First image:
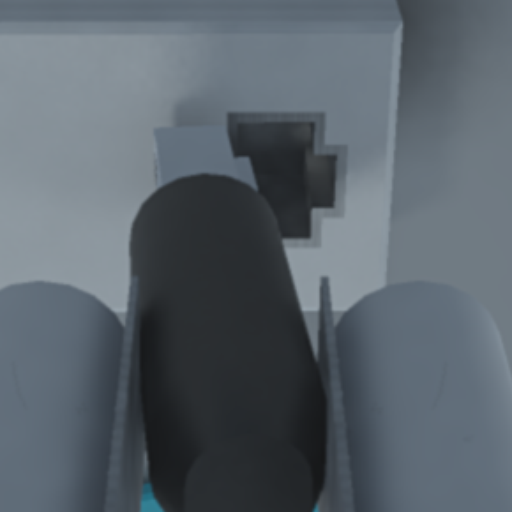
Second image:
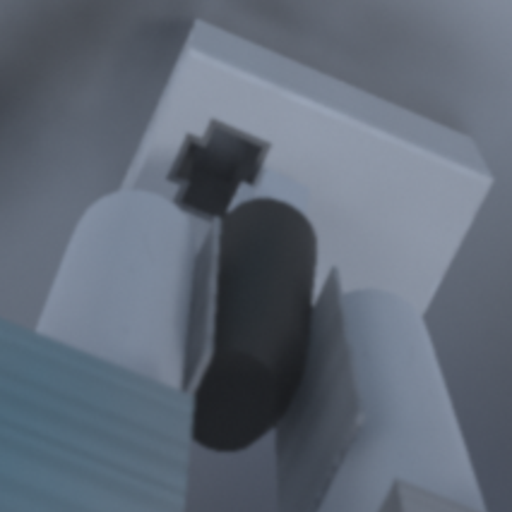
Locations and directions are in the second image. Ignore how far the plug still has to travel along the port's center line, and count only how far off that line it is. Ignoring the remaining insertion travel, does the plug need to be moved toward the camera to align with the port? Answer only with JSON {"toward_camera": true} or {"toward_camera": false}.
{"toward_camera": true}
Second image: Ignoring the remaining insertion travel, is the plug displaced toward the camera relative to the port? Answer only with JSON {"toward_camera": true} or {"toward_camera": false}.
{"toward_camera": false}
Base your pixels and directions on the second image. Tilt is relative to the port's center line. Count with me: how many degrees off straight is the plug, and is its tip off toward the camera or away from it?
2 degrees, away from the camera.
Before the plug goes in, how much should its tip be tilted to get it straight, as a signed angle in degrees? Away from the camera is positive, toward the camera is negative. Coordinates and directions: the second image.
-2°
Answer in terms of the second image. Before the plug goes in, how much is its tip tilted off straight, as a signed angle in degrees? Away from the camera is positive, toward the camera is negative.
+2°
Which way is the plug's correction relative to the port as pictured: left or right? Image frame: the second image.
Left
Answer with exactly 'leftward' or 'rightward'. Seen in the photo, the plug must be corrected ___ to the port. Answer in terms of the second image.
leftward
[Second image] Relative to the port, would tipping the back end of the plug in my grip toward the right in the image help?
Yes
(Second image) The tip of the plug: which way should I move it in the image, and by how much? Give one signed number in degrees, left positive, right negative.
5°
